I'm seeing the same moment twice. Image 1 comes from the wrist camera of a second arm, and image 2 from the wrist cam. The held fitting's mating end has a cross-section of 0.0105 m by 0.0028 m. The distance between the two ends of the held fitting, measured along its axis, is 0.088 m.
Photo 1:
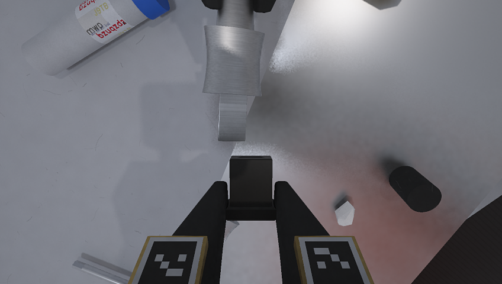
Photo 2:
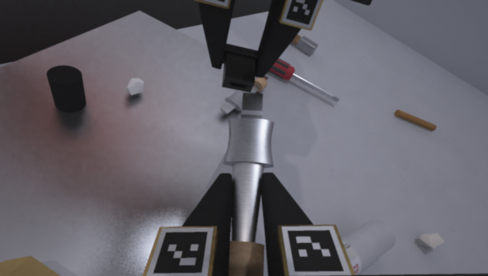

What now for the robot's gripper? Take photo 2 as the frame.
Swing the held fitting's rear end 2° right, pivoting on its tip. Twist it 16° clockwise, as seen from its rear end. Shift the held fitting 8.0 mm left and 0.9 mm away from the camera. Then slide it straight in.
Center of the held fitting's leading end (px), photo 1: (231, 140)
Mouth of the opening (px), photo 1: (250, 157)
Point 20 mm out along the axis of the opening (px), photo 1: (250, 106)
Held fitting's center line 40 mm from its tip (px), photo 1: (235, 31)
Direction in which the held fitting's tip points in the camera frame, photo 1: [-0.05, 0.99, 0.13]
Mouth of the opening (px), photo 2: (238, 85)
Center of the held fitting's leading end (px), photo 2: (253, 94)
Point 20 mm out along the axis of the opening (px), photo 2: (236, 116)
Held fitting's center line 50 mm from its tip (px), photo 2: (246, 185)
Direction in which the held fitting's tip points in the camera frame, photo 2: [0.07, -0.86, 0.51]
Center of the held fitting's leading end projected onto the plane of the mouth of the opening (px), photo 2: (253, 84)
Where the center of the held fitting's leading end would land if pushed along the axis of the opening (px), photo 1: (231, 158)
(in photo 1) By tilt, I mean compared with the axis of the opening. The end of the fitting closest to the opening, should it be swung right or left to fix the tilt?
It should be swung right.
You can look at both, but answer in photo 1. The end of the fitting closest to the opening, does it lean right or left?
It leans left.
